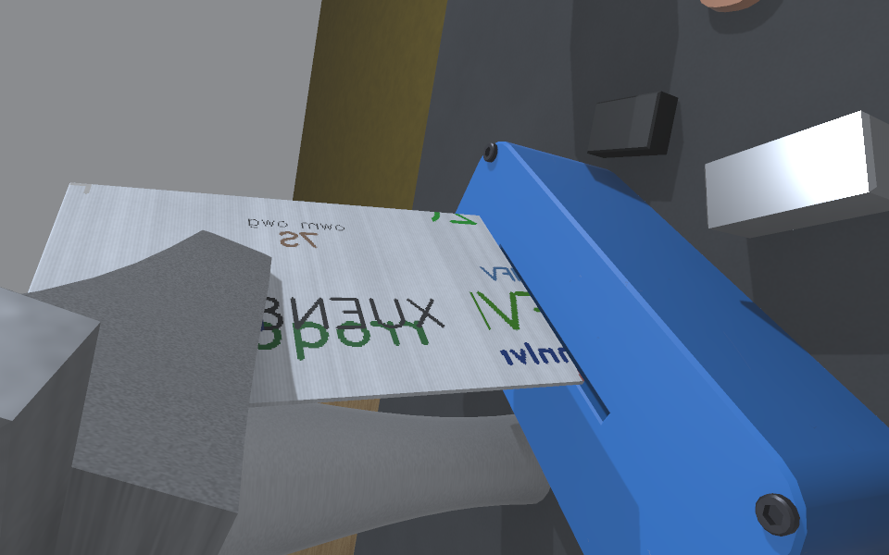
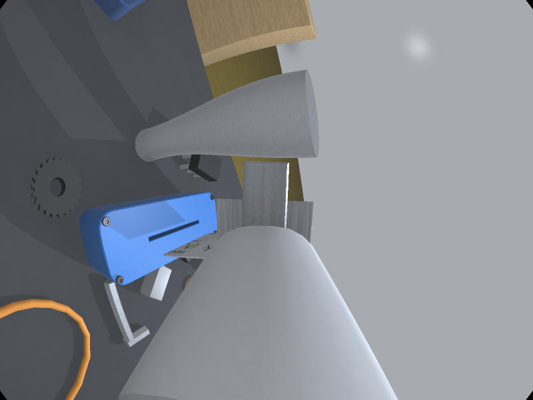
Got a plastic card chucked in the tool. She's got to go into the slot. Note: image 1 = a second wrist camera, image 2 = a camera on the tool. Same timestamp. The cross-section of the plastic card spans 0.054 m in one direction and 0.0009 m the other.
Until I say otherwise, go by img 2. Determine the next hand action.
Swing the plastic card's rear end 6° toward the bottom of the picture, pivoting on its tip. Shift the plastic card 9.0 mm toward the top of the picture and 3.1 mm toward the viewer. Then push it straight in.
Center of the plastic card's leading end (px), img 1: [523, 286]
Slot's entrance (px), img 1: [542, 320]
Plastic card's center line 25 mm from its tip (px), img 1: [414, 283]
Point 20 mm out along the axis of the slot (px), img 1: [470, 314]
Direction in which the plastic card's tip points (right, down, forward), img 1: [0.91, 0.02, 0.41]
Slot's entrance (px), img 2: [176, 229]
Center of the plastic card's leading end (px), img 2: [188, 243]
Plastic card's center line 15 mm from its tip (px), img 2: [204, 243]
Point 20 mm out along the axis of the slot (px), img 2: [196, 231]
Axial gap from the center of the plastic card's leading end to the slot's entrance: 11.3 mm
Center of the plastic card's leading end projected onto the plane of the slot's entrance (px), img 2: [178, 241]
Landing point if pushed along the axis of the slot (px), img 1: [563, 291]
